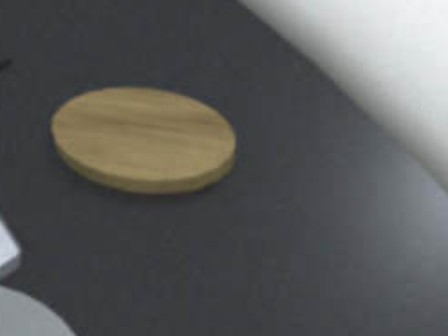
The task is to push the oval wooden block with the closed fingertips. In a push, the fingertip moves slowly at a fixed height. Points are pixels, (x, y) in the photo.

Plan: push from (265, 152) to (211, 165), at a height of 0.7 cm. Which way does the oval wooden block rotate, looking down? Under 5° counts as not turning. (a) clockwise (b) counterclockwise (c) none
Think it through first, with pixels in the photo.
In the photo, it goes mostly left.
The center of mass is at (143, 139).
The push's line passes below the center of mass.
Pushing left, below the center of mass, turns it clockwise.
Answer: a
